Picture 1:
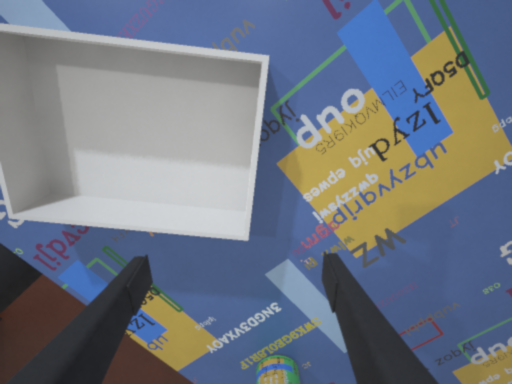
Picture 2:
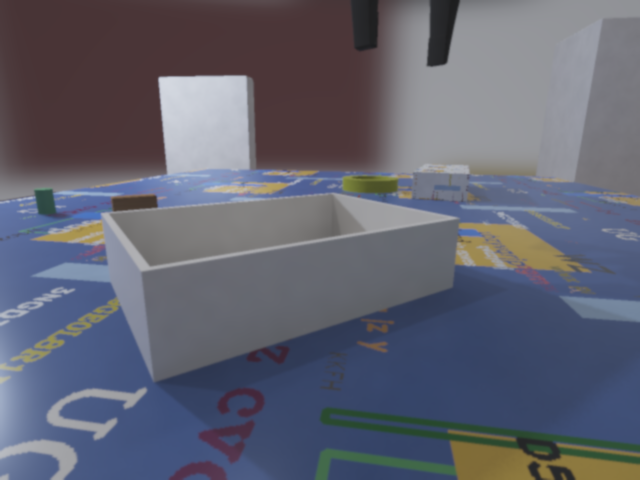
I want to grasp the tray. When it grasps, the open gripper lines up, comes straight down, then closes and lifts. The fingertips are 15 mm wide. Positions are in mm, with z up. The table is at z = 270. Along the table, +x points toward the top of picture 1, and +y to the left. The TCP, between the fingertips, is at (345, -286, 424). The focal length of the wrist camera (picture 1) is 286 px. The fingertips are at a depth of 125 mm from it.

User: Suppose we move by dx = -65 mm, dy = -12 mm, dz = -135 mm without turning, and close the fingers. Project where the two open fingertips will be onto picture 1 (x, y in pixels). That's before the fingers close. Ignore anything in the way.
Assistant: (220, 236) and (298, 235)

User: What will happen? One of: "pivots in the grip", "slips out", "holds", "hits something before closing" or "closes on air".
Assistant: closes on air

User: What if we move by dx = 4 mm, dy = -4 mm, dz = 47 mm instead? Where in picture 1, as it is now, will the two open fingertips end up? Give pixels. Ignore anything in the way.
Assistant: (106, 362) and (373, 358)

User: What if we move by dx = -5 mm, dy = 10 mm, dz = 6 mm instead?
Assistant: (124, 287) and (301, 285)

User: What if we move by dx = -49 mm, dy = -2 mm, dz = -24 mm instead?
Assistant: (179, 313) and (308, 311)

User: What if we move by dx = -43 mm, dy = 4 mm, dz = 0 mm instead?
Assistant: (154, 339) and (306, 337)

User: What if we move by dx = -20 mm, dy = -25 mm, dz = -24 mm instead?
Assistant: (216, 270) and (355, 267)

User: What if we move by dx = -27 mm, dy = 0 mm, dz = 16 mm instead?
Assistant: (147, 344) and (324, 342)

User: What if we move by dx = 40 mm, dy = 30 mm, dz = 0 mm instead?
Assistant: (58, 181) and (254, 178)

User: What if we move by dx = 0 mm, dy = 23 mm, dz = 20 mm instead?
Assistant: (71, 303) and (273, 300)
